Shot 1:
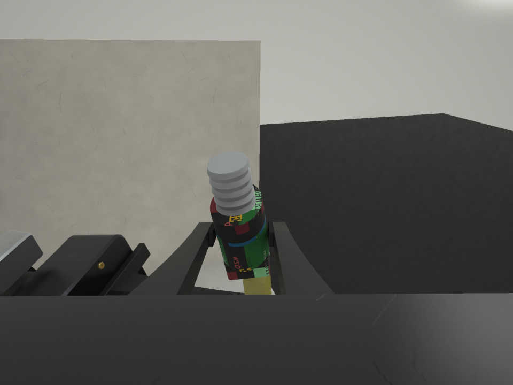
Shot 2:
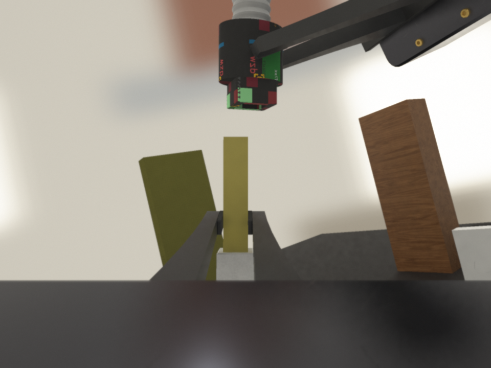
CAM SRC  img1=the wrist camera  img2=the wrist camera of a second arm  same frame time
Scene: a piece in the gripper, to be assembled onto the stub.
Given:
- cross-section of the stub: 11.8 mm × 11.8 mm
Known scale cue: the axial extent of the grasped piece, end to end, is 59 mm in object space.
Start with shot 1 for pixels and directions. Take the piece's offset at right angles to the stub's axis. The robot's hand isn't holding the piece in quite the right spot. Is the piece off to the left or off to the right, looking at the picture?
It's off to the left.

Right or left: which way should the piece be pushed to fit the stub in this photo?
It should be pushed to the right.

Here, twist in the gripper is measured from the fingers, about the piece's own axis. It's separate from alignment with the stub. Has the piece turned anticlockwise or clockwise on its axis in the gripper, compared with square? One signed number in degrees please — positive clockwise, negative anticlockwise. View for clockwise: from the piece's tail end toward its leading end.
0

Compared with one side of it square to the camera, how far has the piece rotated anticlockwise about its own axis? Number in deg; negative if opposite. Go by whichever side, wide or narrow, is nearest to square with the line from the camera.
-10

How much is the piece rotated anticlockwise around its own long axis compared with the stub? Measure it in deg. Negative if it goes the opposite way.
17

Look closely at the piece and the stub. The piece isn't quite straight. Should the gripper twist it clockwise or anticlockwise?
clockwise

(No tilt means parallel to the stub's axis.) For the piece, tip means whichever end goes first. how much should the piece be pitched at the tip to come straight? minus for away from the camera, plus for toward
-2°

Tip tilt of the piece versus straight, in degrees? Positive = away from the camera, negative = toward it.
-2°

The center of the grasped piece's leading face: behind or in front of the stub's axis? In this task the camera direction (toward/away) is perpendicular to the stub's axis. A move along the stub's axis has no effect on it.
In front

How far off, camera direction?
7 mm too close to the camera.
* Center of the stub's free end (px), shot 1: (256, 273)
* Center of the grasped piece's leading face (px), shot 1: (249, 263)
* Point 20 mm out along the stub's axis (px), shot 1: (253, 246)
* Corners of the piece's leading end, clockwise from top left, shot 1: (230, 250), (269, 246), (270, 276), (228, 280)
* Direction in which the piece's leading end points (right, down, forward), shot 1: [0.14, 0.81, 0.57]
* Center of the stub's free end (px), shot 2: (236, 138)
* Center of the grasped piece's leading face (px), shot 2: (251, 106)
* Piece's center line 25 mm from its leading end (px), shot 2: (251, 55)
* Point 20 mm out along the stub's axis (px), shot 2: (236, 98)
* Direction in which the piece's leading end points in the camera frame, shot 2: [0.00, 1.00, 0.04]
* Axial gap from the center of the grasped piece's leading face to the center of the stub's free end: 16 mm
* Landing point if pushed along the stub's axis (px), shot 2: (251, 138)
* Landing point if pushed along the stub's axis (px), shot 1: (252, 284)

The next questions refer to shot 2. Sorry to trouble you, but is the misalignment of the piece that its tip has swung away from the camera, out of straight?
Yes

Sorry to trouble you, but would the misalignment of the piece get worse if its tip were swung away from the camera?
Yes
